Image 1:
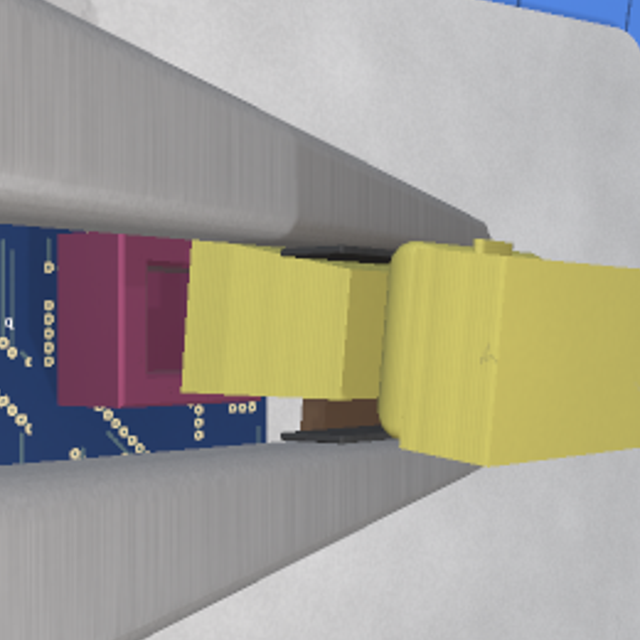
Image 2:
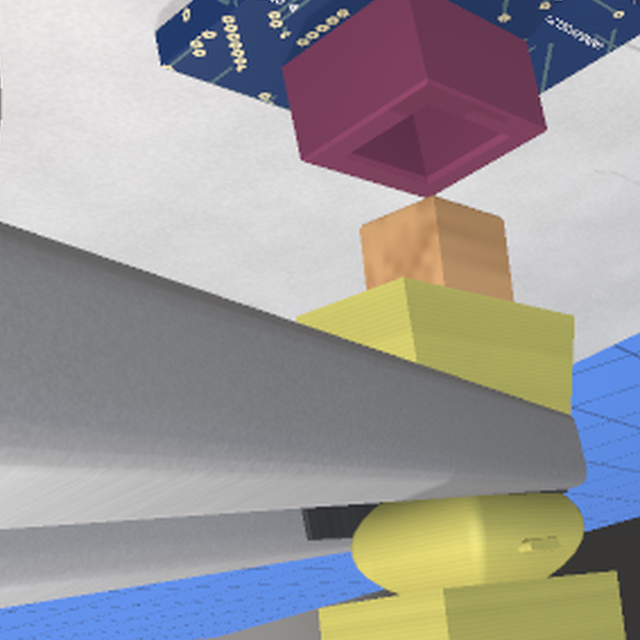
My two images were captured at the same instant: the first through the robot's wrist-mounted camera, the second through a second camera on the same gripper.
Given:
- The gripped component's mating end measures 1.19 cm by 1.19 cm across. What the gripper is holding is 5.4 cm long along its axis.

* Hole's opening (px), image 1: (195, 320)
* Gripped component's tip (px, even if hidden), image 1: (229, 307)
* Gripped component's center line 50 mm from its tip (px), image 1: (563, 355)
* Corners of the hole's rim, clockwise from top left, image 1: (150, 265), (238, 270), (238, 371), (150, 373)
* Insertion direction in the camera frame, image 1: [-0.85, 0.00, 0.53]
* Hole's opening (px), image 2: (427, 147)
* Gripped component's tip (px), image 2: (432, 220)
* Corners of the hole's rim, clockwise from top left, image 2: (350, 156), (427, 108), (503, 137), (427, 181)
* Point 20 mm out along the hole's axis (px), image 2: (461, 299)
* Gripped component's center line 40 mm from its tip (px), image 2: (472, 556)
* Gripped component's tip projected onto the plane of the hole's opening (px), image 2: (413, 134)
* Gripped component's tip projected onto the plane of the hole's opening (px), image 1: (169, 308)
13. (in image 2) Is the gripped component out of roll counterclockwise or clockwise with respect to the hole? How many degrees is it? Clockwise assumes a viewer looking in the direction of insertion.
0.0°
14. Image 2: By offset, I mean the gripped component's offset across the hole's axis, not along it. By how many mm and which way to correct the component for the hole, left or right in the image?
1 mm right
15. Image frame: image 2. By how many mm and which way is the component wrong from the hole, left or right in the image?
1 mm left
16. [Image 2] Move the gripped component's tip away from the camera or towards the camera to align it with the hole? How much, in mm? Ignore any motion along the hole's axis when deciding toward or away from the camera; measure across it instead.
Away, 4 mm
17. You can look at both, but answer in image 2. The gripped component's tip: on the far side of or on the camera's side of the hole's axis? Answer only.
Camera's side
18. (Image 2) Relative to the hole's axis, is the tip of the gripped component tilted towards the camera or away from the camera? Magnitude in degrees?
Towards, 3.5°
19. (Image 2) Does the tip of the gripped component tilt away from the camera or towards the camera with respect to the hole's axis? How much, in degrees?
Towards, 3.5°
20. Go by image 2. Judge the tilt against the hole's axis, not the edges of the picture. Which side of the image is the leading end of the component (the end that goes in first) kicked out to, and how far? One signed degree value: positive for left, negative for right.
-5.4°
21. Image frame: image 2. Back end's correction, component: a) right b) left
a
